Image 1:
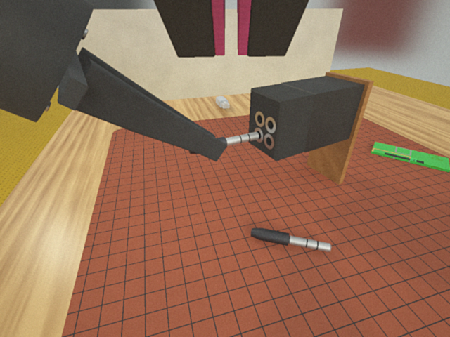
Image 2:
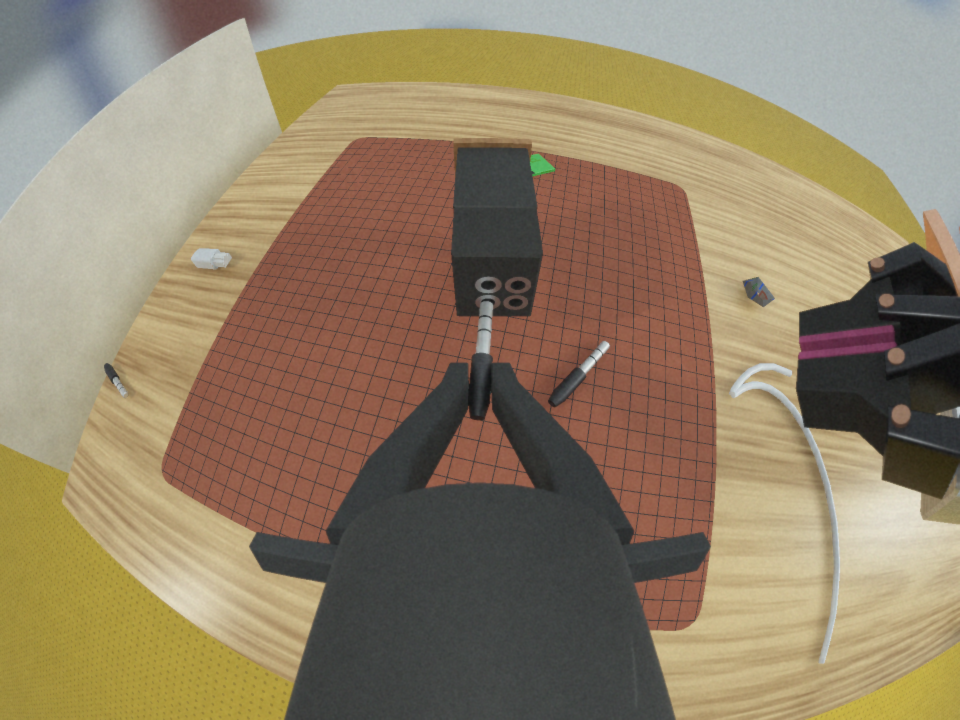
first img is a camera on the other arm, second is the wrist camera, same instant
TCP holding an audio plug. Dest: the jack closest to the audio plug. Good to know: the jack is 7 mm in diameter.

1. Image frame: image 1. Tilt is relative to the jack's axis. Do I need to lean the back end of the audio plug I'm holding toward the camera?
Yes.
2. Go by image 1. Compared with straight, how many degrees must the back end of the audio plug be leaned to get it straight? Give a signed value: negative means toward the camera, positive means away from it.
-4°
